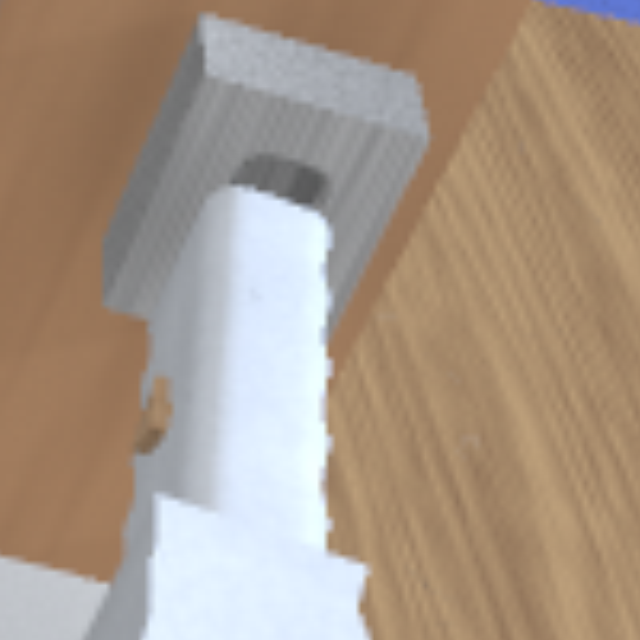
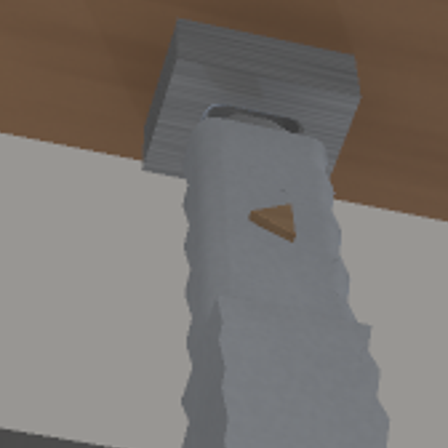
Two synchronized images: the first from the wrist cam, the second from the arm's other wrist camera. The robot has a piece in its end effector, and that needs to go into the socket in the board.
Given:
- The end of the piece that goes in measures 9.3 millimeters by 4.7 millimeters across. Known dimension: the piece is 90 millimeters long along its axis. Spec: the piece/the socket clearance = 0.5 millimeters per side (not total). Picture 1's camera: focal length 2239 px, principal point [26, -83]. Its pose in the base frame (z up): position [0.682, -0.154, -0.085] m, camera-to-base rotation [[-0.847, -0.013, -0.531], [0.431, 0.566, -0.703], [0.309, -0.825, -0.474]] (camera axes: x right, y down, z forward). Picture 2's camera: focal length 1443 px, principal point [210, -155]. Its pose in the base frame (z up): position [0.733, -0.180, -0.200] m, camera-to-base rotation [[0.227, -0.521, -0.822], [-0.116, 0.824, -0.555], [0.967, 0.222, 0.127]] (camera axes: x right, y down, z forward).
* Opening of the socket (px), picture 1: [262, 225]
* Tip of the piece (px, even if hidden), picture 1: [241, 225]
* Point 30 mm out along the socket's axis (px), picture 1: [299, 552]
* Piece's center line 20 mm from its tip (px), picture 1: [228, 420]
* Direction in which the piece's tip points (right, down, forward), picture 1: [0.12, -0.46, 0.88]
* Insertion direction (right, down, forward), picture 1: [0.02, -0.49, 0.87]
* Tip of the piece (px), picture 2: [251, 125]
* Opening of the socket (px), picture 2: [249, 134]
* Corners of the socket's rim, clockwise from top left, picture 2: [211, 105], [302, 124], [287, 163], [197, 145]
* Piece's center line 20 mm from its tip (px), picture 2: [263, 243]
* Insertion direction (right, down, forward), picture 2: [-0.01, -0.48, 0.88]
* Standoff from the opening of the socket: 0.3 mm
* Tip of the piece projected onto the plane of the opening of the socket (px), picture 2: [251, 124]
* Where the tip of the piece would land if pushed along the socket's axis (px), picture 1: [240, 222]
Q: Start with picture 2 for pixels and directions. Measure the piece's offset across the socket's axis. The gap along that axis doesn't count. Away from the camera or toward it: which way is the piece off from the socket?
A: toward
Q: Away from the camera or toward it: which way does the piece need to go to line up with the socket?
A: away
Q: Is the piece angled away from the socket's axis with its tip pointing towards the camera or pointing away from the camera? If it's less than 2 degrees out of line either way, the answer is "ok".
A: Away
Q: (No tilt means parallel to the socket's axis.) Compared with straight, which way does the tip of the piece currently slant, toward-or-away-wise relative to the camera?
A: Away from the camera
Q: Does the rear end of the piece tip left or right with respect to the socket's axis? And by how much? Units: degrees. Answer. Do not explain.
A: Right, 1.8 degrees
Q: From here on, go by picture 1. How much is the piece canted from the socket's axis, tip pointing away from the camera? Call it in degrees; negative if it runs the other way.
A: 2.5
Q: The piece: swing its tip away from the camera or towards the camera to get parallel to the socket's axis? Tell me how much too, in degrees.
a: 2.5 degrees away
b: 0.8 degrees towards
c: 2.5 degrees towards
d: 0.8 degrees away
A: c
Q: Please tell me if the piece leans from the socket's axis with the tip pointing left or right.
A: Right
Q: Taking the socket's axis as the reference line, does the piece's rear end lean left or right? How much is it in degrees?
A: Left, 5.3 degrees
